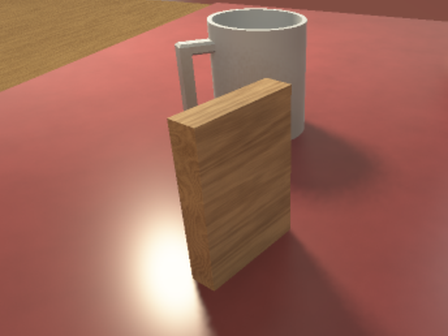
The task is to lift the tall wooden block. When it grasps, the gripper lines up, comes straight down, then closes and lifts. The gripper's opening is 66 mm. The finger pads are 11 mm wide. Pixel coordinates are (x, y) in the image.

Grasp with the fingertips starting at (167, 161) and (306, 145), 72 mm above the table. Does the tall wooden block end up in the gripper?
Yes
